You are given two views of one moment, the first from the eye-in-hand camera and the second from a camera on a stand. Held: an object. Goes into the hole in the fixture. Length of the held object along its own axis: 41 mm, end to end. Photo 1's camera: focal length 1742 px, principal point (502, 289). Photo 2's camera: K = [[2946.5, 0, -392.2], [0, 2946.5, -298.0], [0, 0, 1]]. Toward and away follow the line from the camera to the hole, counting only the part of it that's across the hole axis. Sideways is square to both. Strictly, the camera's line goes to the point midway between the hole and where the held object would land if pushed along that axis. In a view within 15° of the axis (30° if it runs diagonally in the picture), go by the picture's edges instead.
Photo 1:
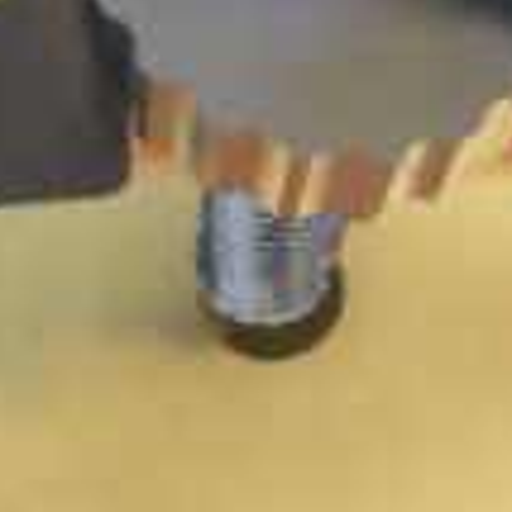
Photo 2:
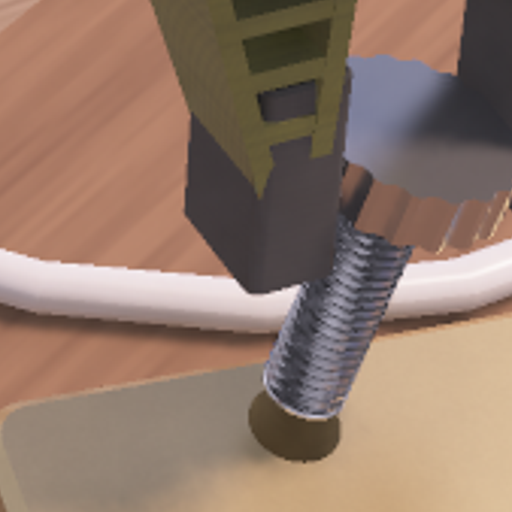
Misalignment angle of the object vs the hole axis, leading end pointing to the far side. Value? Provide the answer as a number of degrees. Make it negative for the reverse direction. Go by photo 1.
-2
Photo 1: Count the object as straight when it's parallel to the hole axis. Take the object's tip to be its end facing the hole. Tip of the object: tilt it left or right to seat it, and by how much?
Right by 12°
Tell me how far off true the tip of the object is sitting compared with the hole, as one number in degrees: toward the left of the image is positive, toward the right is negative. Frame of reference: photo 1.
12°
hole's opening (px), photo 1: (271, 290)
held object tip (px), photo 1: (263, 260)
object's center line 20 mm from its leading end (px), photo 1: (292, 135)
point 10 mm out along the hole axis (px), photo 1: (257, 250)
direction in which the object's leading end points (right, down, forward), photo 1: [-0.21, 0.36, 0.91]
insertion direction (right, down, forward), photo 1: [-0.04, 0.27, 0.96]
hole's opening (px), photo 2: (294, 423)
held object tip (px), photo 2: (302, 390)
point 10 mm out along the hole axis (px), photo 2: (310, 372)
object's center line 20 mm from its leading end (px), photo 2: (356, 267)
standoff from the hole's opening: 0.6 cm
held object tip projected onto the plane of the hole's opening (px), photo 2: (292, 420)
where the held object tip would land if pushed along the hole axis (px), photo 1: (270, 284)
